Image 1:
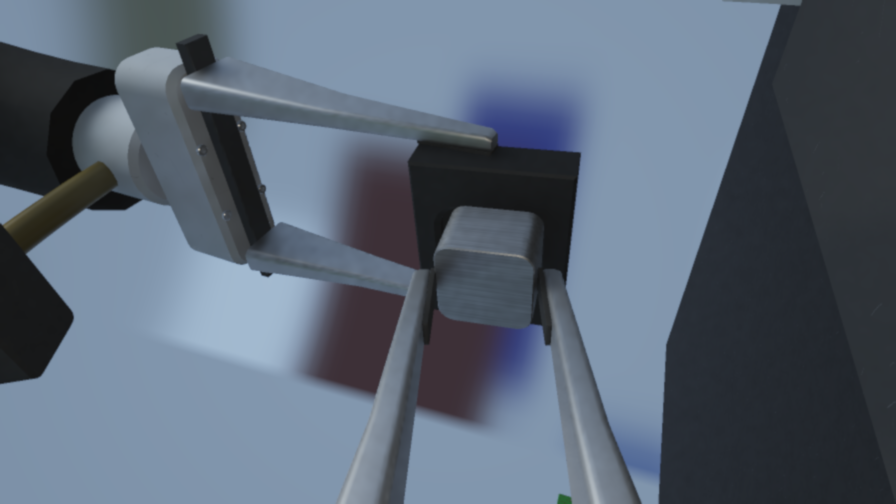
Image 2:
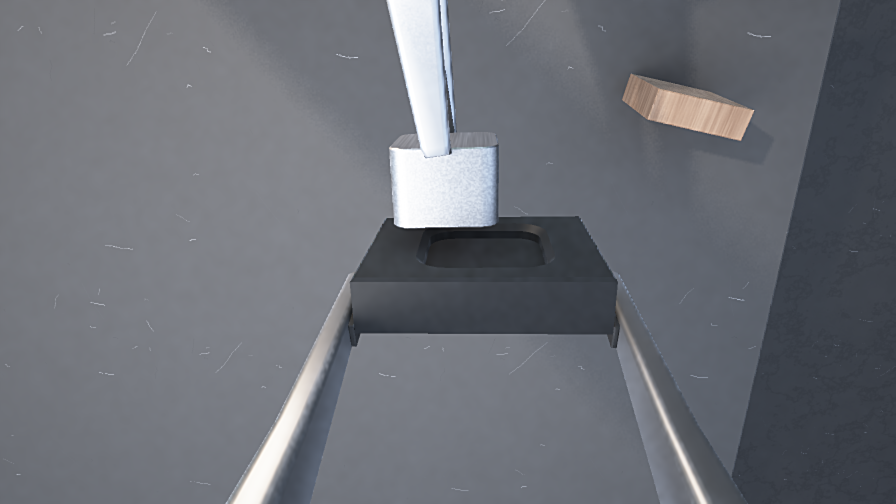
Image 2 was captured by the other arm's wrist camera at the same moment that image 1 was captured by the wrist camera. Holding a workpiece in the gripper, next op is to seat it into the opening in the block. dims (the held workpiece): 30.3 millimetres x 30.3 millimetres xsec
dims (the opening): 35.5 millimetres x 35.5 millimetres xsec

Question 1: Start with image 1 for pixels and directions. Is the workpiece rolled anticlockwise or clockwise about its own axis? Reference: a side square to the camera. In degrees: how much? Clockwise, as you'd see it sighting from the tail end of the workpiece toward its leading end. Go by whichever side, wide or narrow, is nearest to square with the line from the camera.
13° anticlockwise

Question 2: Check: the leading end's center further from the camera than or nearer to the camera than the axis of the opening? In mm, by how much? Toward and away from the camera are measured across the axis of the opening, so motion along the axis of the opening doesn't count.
12.0 mm nearer

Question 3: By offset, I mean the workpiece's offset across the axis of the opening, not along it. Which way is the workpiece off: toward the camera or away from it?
Toward the camera, 12.0 mm.

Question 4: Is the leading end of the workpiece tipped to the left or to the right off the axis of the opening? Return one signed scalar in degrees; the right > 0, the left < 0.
0

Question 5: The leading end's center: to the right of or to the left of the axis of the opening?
Right
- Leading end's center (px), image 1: [497, 245]
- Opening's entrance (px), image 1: [488, 255]
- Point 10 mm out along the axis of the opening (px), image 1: [482, 273]
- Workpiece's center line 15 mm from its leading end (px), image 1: [488, 275]
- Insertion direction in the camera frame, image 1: [0.26, -0.63, 0.73]
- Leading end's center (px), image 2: [447, 213]
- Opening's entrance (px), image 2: [484, 243]
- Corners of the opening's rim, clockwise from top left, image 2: [431, 225], [538, 224], [551, 264], [420, 265]
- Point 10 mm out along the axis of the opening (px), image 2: [484, 211]
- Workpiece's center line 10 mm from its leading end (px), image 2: [446, 181]
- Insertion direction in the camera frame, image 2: [0.03, 0.93, 0.36]
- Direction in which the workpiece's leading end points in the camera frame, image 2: [0.03, 0.94, 0.35]
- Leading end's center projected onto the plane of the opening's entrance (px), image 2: [448, 238]
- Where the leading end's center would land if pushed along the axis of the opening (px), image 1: [501, 231]

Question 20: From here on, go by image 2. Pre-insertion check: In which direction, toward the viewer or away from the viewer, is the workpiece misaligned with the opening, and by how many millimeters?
Away from the viewer, 5.1 mm

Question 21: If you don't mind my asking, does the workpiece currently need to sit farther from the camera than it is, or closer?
closer

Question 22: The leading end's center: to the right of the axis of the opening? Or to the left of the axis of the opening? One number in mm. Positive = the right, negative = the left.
-11.1

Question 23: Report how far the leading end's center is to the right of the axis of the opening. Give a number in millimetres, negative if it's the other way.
-11.1
